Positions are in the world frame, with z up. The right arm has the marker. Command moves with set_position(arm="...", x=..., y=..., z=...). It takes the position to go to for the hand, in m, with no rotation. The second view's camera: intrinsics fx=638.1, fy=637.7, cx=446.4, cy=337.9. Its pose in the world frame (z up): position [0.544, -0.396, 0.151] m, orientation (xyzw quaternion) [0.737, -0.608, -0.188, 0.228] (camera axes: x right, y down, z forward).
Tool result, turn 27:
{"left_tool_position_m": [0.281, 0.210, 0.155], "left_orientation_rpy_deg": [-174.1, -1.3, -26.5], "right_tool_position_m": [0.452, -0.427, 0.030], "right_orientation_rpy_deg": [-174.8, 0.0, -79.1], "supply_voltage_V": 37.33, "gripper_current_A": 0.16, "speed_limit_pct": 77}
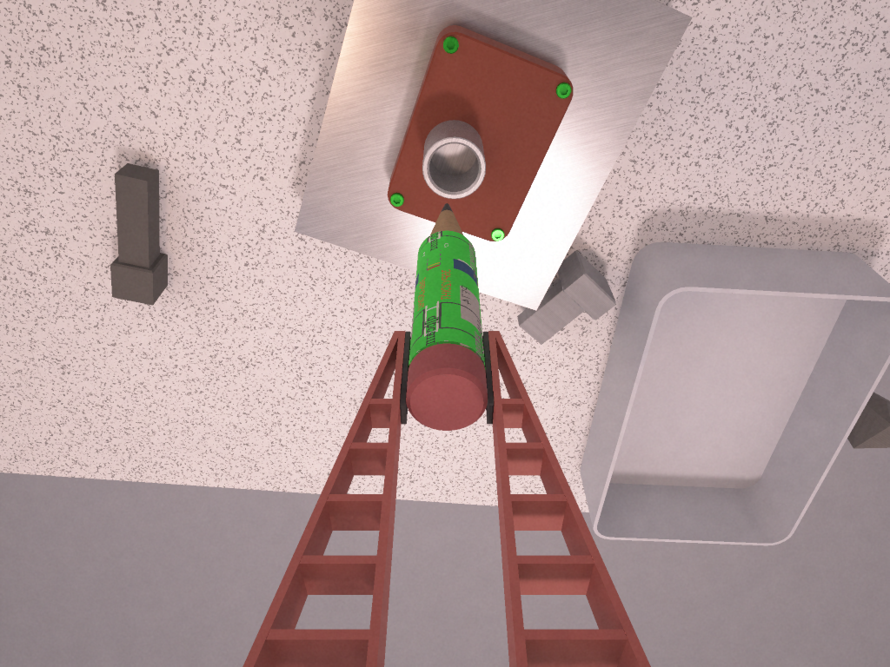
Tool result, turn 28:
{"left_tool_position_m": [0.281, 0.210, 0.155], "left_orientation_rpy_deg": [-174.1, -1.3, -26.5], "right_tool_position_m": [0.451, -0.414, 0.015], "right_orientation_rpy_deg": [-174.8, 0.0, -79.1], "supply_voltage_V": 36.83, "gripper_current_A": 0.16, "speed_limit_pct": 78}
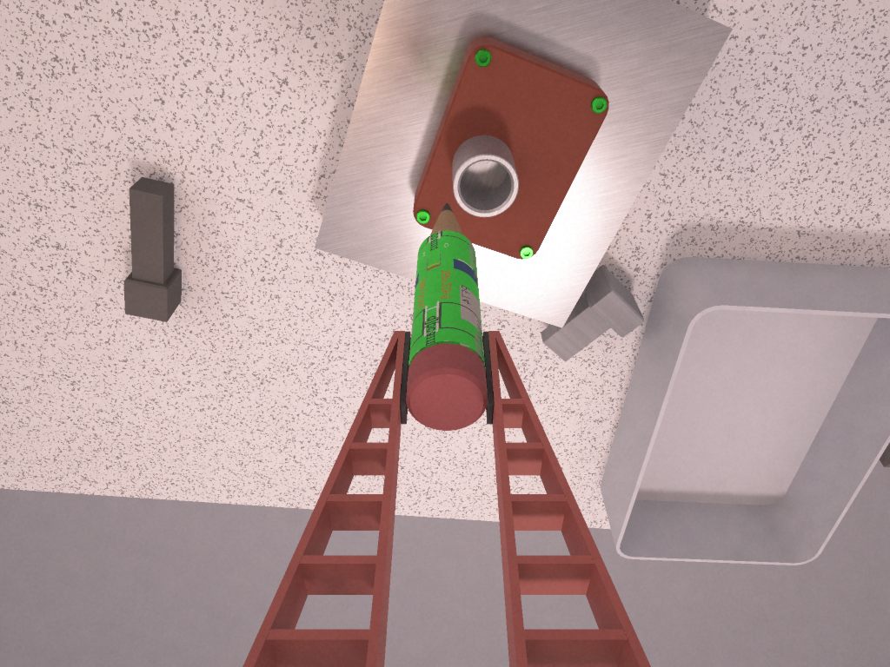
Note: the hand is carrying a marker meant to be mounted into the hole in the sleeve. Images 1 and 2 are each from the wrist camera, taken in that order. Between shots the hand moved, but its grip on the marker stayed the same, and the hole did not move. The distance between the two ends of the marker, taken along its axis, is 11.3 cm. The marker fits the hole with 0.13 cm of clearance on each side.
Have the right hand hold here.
set_position(arm="right", x=0.451, y=-0.414, z=0.015)
